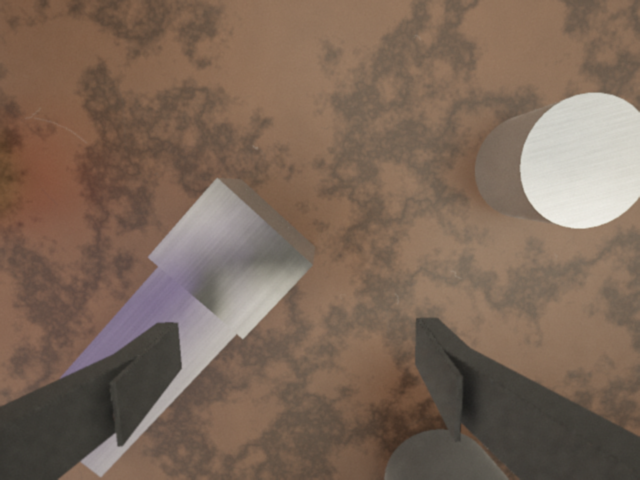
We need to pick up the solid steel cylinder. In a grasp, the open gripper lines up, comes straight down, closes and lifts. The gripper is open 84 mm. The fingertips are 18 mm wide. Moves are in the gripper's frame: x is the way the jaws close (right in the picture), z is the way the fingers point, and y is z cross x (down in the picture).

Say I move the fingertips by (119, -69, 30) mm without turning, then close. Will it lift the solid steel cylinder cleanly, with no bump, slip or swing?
Yes

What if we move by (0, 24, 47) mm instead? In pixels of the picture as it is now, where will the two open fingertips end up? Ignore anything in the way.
(221, 349) and (389, 346)

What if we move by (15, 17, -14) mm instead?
(213, 413) and (470, 409)

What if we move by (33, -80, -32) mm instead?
(239, 84) and (600, 75)

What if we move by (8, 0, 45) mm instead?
(234, 303) and (407, 300)

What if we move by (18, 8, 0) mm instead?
(231, 365) and (464, 361)

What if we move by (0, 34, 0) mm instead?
(188, 430) and (413, 427)
